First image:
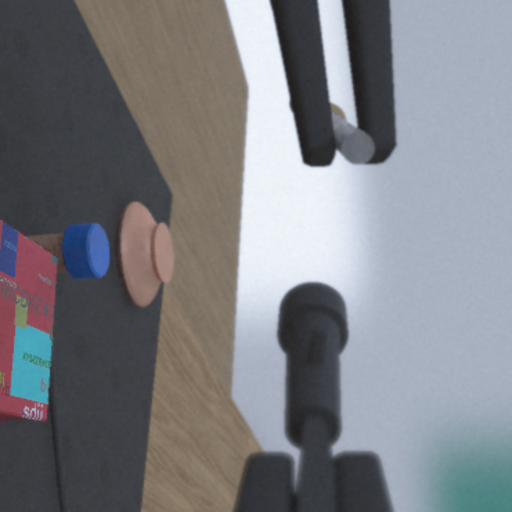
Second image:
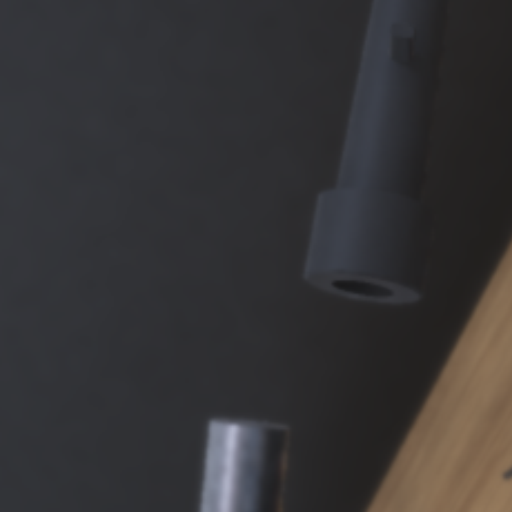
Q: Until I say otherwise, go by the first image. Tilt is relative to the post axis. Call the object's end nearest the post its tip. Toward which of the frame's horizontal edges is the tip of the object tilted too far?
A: Toward the top edge

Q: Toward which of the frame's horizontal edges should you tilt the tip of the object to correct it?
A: Toward the bottom edge

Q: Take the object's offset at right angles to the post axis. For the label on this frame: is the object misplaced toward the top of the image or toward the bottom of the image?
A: Bottom

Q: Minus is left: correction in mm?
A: 9.4 mm

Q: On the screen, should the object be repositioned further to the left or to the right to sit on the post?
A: It should be repositioned further to the right.

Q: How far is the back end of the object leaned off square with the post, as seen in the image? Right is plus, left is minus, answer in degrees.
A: -5°

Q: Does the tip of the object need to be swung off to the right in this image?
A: No.

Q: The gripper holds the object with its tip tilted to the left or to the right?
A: The tip is tilted to the right.
